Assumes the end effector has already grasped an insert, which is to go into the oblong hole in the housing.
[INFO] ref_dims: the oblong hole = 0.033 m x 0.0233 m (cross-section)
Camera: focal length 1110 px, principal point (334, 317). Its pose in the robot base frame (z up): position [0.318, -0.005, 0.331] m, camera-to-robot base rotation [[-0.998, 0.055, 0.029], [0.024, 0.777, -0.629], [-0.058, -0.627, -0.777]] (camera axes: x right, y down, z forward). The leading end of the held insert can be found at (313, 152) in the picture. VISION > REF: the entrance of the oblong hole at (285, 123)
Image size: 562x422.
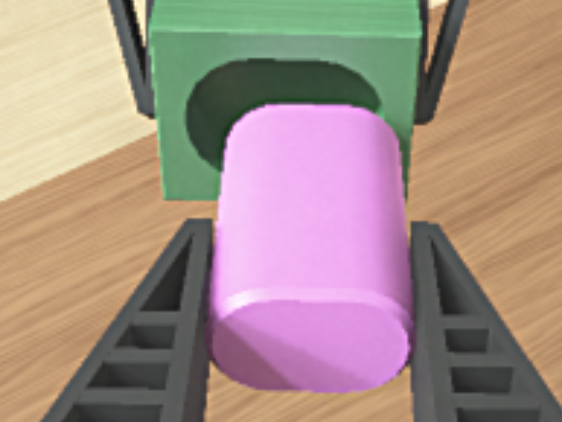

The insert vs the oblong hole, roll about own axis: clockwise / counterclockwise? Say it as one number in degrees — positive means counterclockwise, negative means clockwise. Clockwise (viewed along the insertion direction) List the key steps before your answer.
Across its tip, its midline runs from (234, 150) to (391, 153)
Matched to the oblong hole, that would run from (234, 150) to (391, 154)
So it's rolled about 0°
Final answer: 0
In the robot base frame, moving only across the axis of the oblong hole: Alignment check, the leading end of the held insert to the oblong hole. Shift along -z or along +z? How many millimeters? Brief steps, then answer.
Move right ≈ -4.8 mm, along [-0.99, 0.03, -0.11]
Move farther from the camera ≈ -4.9 mm, along [0.11, 0.16, -0.98]
z: -4.8 × -0.11 + -4.9 × -0.98 = 5.3 mm
Final answer: +z, 5.3 mm
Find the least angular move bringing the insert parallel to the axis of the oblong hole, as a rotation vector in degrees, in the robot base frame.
[0, 0, 0]
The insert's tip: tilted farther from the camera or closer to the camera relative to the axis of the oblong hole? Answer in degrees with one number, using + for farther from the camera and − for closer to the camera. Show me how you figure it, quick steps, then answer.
Tip at (313, 152)
30 mm back along its center line: (311, 264)
If it were straight, that would be at (311, 264)
The difference has a component of 0.0 px farther from the camera
At about 5.31 px/mm, that's 0.0 / 5.31 = 0.0 mm
Its back end leans asin(0.0 / 30) = 0° that way
Final answer: 0
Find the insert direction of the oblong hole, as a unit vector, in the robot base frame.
[-0.01, -0.99, -0.17]
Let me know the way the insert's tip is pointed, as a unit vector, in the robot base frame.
[-0.01, -0.99, -0.17]
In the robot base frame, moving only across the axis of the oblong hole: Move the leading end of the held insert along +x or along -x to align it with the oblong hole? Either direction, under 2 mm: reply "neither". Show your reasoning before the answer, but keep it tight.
Move right ≈ -4.8 mm, along [-0.99, 0.03, -0.11]
Move farther from the camera ≈ -4.9 mm, along [0.11, 0.16, -0.98]
x: -4.8 × -0.99 + -4.9 × 0.11 = 4.2 mm
Final answer: +x
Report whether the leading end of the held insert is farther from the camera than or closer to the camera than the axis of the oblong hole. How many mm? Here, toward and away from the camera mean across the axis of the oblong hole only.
Farther, 4.9 mm
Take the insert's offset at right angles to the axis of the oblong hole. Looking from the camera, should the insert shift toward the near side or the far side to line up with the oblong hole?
Near side
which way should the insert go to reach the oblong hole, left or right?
left
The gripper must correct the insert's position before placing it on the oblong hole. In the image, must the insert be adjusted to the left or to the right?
To the left
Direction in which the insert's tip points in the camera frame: [-0.01, -0.66, 0.75]
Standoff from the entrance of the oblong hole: 0.8 mm
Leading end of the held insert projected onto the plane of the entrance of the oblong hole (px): (313, 149)
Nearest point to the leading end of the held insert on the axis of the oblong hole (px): (285, 125)
